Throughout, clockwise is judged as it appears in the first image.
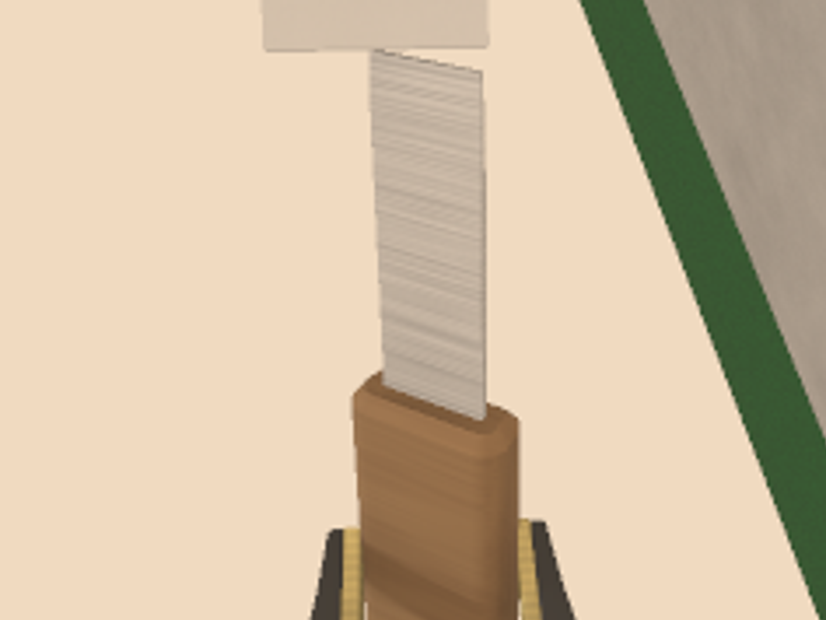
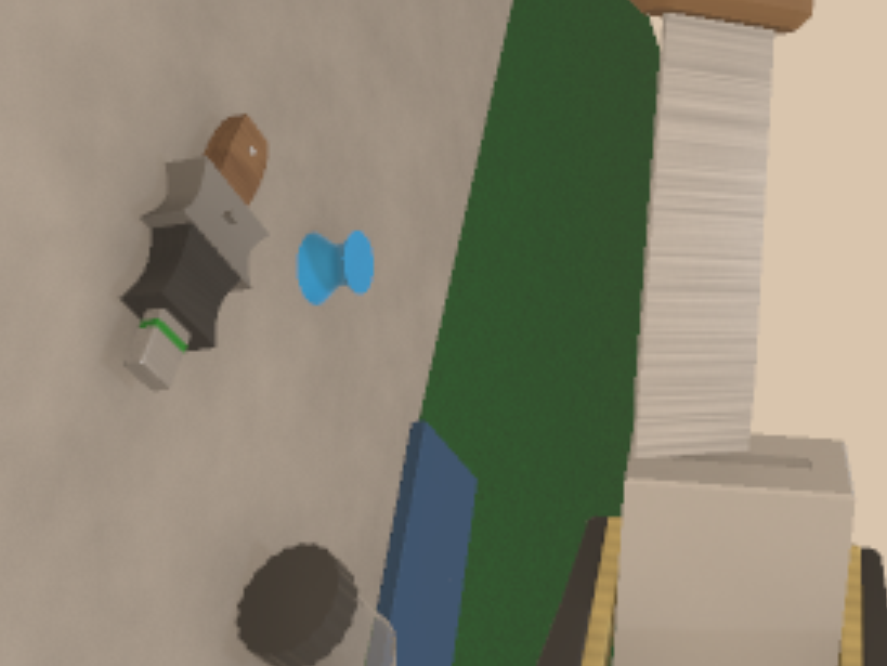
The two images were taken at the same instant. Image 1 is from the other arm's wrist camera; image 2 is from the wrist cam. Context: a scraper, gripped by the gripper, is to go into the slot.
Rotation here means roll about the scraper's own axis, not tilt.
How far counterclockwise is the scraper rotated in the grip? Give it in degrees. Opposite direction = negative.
-31
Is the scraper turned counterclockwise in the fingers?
No
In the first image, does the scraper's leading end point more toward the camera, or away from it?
Toward
